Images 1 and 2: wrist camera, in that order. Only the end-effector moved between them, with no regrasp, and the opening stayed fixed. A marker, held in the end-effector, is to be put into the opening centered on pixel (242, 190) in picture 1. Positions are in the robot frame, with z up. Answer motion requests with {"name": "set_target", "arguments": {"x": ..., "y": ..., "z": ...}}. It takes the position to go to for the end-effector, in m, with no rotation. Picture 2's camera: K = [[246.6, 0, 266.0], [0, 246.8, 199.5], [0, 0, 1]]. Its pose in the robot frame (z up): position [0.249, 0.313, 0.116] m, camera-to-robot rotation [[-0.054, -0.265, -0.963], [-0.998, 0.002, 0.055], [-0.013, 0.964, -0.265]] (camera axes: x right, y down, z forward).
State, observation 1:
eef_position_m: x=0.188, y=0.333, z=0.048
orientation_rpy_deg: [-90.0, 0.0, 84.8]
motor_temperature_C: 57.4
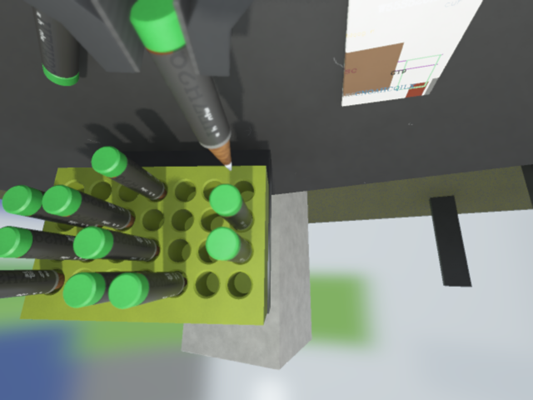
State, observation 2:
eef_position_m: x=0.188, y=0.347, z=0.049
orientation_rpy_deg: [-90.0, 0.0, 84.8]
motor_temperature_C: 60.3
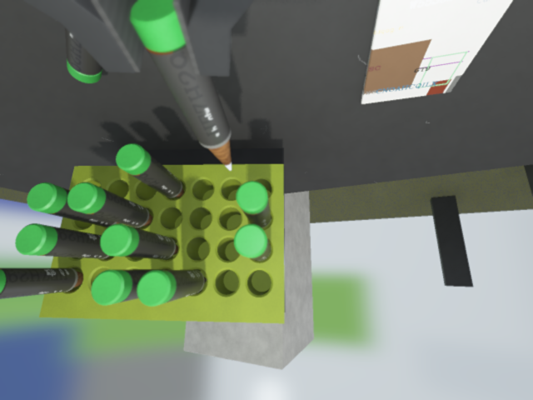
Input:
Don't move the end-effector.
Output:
{"name": "set_target", "arguments": {"x": 0.188, "y": 0.347, "z": 0.049}}
